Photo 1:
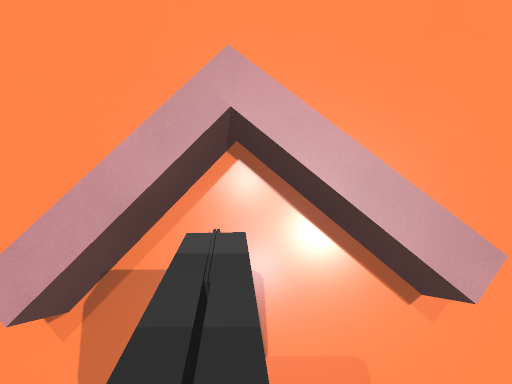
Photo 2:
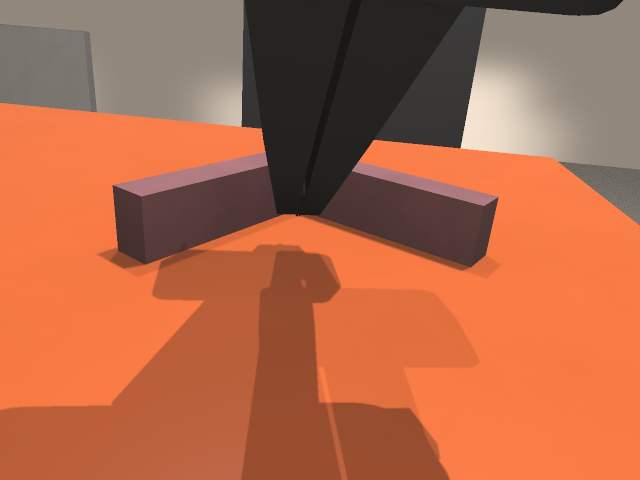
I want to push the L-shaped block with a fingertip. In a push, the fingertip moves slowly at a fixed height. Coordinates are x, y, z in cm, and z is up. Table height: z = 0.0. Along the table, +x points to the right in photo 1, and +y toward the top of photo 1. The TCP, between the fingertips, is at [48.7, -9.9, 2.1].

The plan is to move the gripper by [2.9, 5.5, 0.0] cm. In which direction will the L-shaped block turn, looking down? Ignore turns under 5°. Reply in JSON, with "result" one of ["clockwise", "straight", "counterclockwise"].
{"result": "counterclockwise"}

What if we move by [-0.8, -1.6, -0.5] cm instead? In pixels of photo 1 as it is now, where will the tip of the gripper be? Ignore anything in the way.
[193, 303]

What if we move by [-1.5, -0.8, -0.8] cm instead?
[174, 276]
